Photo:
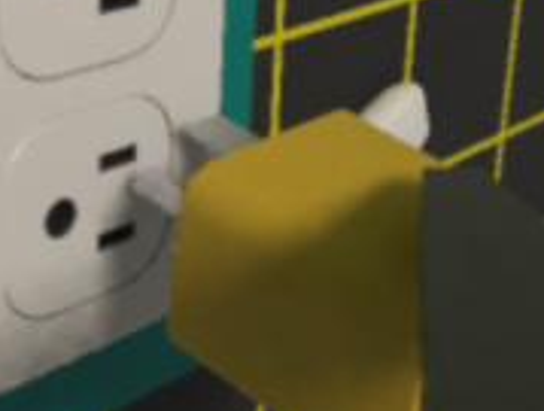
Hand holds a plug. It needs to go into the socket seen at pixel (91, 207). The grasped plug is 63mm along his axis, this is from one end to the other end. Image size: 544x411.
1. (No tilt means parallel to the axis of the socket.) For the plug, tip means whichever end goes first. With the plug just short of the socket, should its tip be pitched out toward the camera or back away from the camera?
Back away from the camera
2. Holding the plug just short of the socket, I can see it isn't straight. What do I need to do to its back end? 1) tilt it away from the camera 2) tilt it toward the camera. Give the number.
2
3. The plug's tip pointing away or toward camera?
toward
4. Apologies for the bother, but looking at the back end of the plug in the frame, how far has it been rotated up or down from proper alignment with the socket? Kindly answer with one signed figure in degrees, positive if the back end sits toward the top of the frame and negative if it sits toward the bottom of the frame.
-8°
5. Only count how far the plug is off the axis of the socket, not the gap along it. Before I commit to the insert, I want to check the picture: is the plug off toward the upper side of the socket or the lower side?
It's off toward the upper side in the picture.
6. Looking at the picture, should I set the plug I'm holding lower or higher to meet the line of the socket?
lower
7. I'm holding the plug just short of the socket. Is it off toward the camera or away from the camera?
It's off away from the camera.
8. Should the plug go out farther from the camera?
No
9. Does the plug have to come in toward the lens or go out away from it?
in
